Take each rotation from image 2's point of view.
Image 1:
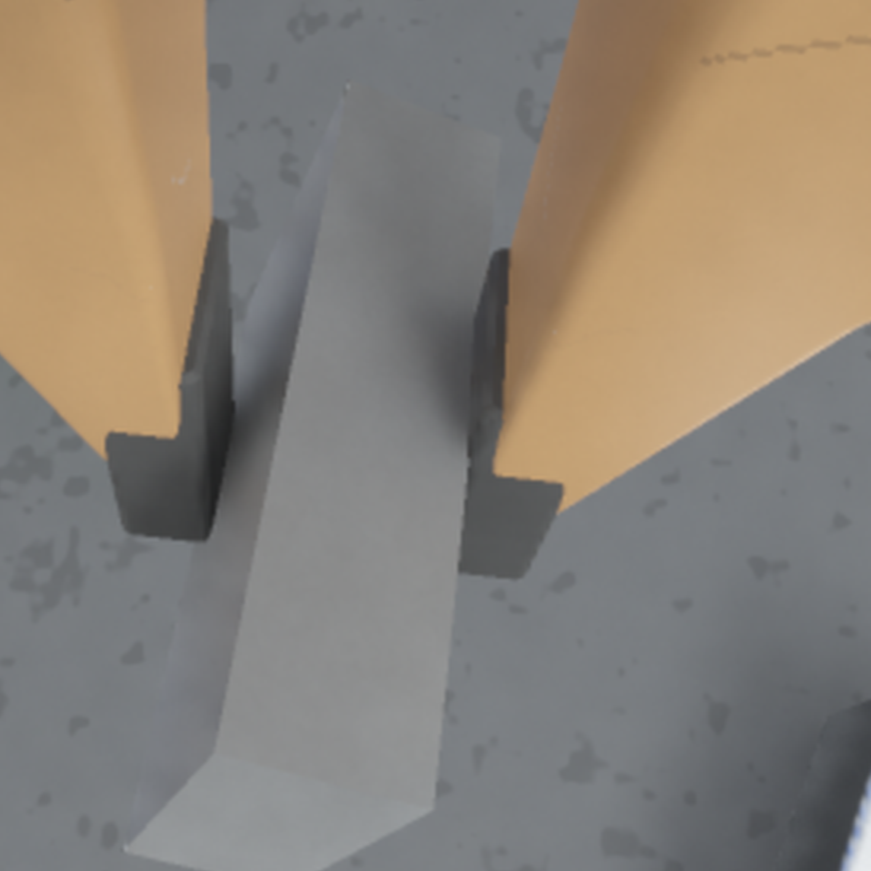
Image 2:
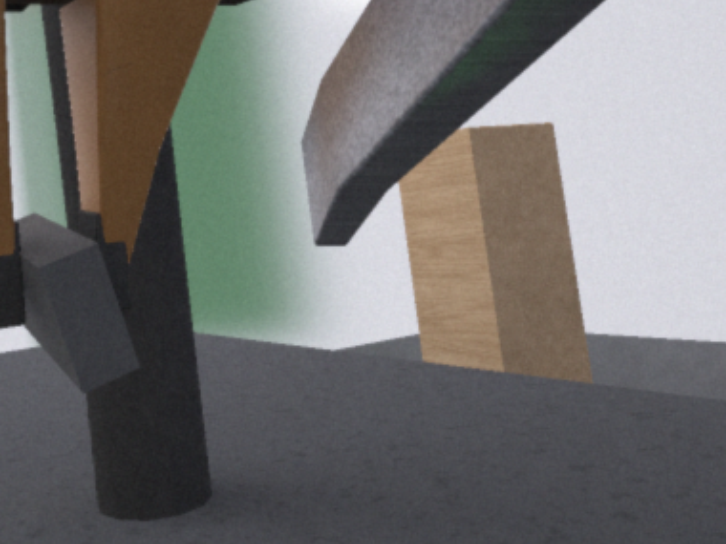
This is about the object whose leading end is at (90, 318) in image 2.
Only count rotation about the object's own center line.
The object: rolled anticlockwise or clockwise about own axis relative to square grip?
Anticlockwise

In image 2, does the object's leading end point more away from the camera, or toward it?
Toward

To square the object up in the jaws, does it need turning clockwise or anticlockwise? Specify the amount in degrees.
Clockwise, 16.1 deg
